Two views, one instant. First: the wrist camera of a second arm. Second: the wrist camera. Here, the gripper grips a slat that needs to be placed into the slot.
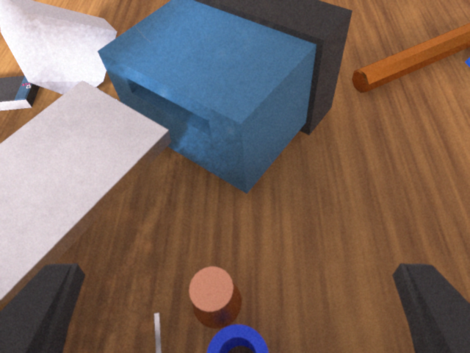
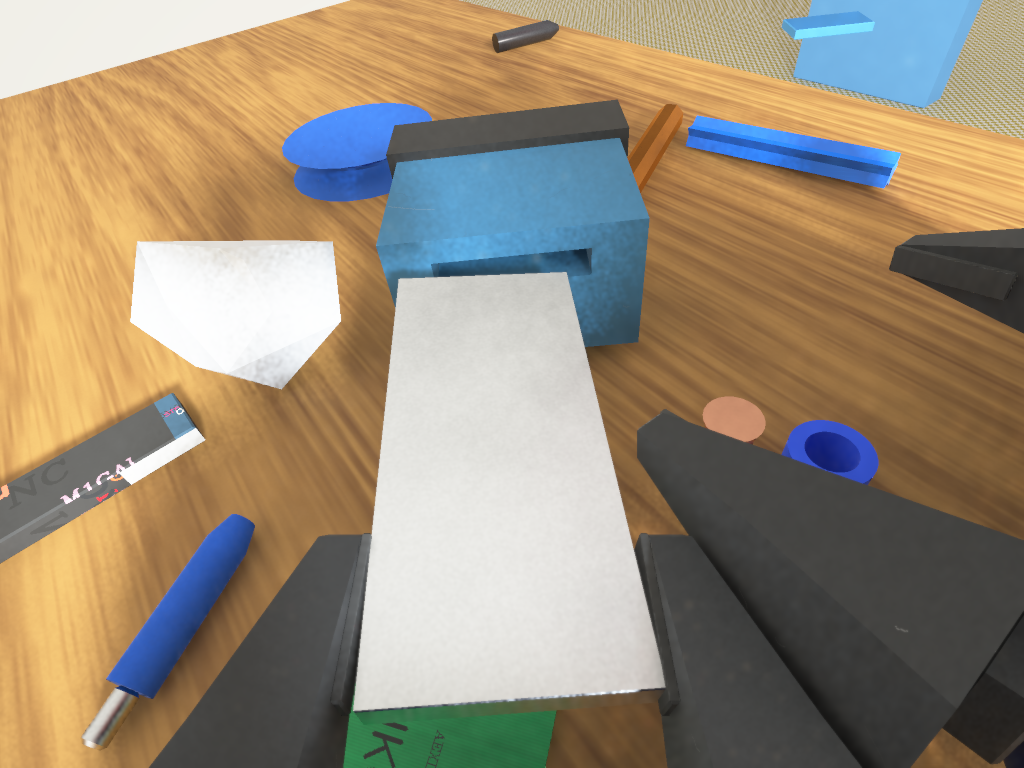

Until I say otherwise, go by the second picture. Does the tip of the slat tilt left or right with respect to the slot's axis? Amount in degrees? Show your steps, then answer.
Tip at (483,286)
50 mm back along its center line: (494,444)
If it were straight, that would be at (481,444)
The difference has a component of 12.9 px right
At about 5.24 px/mm, that's 12.9 / 5.24 = 2.5 mm
Its back end leans asin(2.5 / 50) = 3° that way, so its tip points left
So: Left, 3°
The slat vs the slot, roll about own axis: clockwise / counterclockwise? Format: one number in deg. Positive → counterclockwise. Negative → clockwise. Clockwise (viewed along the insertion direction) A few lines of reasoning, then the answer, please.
Across its tip, its midline runs from (400,289) to (565,282)
Matched to the slot, that would run from (402,296) to (565,275)
So it's rolled about 6° clockwise
So: -6
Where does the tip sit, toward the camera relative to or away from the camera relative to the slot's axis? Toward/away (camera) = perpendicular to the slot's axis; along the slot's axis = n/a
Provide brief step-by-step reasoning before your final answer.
The second picture: tip at (483,286), slot at (512,269)
The first picture: tip at (126,109), slot at (167,105)
Let g be the gap along the axis, d the offset away from the second picture's camera, and s the offset to the right in the second picture
s ≈ -7.5 mm
In the second picture it looks 3.8 mm out along the axis: 0.57 g + 0.82 d + 0.03 s = 3.8
In the first picture it looks 12.1 mm out along the axis: 0.91 g + 0.33 d - 0.25 s = 12.1
Solving: g = 12.6 mm, d = -3.9 mm
So: Toward
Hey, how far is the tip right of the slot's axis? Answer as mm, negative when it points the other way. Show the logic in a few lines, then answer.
Tip at (483,286), slot at (512,269)
Gap along the axis ≈ 12.8 mm
Pushed straight in, it lands at (483,257)
Its miss has a component of 27.9 px left
Scale that way ≈ 3.7 px/mm
Offset = 27.9 / 3.7 = 7.5 mm
So: -7.5
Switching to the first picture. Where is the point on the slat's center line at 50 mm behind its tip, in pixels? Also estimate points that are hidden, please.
(10,213)
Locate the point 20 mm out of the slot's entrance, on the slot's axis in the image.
(129,139)
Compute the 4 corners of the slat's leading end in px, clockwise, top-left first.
(82,79), (168,129), (171,141), (89,92)
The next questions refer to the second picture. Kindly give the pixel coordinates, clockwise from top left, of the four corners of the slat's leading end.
(398,278), (566,271), (564,293), (402,300)
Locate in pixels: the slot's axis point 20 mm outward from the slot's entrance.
(514,316)
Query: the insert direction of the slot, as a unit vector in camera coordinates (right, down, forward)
[-0.02, -0.73, 0.69]
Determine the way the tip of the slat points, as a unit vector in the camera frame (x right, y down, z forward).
[-0.07, -0.72, 0.69]
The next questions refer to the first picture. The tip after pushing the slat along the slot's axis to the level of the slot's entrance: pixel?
(150,89)
